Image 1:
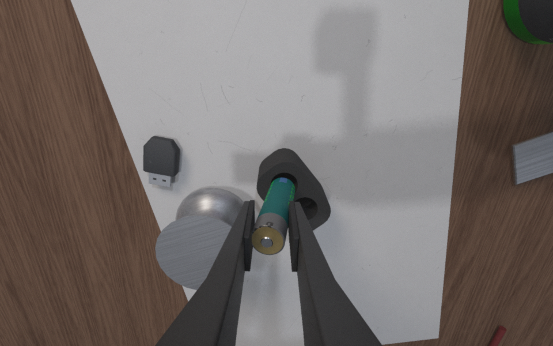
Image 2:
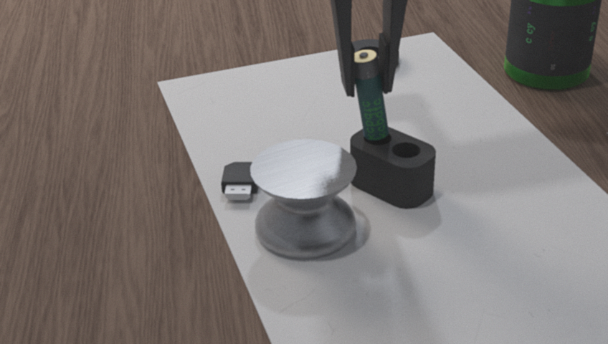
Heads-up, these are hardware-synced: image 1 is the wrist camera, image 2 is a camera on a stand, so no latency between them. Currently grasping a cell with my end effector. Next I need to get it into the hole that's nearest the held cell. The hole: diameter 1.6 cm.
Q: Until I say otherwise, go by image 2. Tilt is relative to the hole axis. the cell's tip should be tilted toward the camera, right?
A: yes

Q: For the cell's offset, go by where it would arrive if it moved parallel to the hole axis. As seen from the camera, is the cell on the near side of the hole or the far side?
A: near

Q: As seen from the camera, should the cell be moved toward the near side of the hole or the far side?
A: far

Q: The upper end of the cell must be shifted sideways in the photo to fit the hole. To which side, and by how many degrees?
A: Right, 9°

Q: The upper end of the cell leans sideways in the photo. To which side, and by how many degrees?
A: Left, 9°
